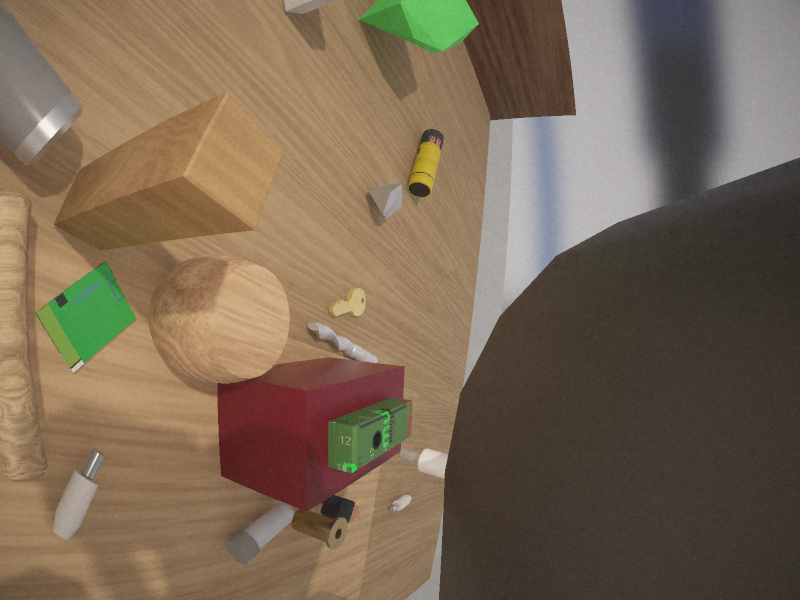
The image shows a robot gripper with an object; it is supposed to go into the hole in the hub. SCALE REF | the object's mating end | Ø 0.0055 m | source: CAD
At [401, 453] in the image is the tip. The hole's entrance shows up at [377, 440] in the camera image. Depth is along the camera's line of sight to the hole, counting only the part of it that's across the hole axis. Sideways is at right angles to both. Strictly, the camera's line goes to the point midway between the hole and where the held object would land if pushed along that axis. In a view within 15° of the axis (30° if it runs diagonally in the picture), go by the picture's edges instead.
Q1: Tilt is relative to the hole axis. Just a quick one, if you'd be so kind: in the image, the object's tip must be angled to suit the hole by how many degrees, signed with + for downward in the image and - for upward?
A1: +5°

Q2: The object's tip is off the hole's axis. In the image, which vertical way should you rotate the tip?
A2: Down

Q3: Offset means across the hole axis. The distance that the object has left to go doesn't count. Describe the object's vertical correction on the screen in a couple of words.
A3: Move it up

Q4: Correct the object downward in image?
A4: No

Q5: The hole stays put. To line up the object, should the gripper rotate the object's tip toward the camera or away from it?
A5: Rotate the tip 5° toward the camera.

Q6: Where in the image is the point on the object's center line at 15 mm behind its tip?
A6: [432, 462]

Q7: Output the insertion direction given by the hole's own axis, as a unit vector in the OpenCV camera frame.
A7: [-0.91, -0.03, 0.42]

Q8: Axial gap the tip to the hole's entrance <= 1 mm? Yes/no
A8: no

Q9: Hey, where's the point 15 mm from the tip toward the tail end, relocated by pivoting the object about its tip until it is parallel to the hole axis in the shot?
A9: [434, 459]

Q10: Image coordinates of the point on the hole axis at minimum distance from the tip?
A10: [402, 445]

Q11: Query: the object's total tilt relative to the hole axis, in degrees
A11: 7
